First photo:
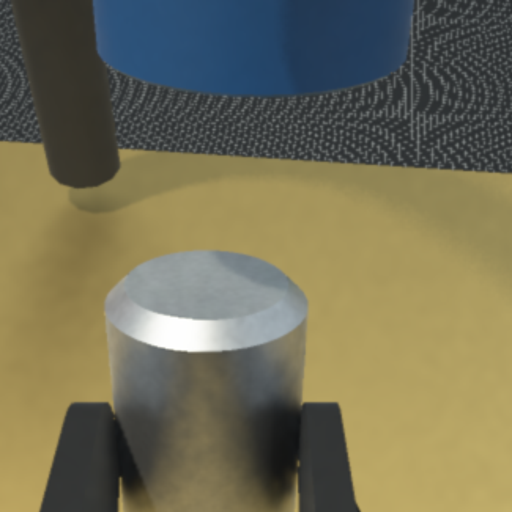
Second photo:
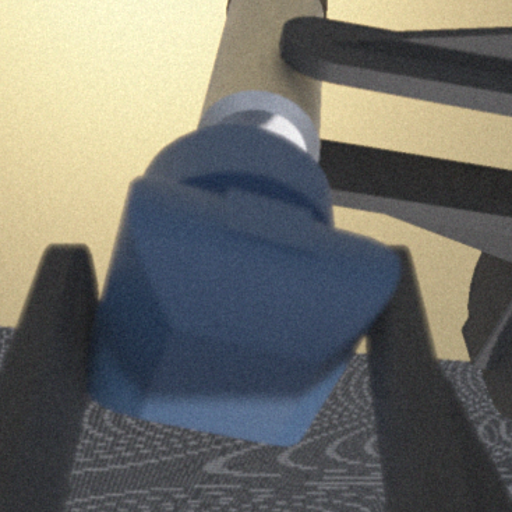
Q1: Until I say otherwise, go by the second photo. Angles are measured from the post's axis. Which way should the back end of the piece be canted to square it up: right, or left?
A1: It should be canted left.
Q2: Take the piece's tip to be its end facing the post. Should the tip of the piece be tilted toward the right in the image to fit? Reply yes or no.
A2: yes
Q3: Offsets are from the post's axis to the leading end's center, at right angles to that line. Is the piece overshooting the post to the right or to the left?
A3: left
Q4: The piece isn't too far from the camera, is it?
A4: No, it isn't.
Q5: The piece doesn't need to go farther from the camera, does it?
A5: Yes, it does.
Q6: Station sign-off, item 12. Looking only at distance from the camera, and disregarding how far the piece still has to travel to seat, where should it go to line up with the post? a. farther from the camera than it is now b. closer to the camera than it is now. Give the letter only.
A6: a
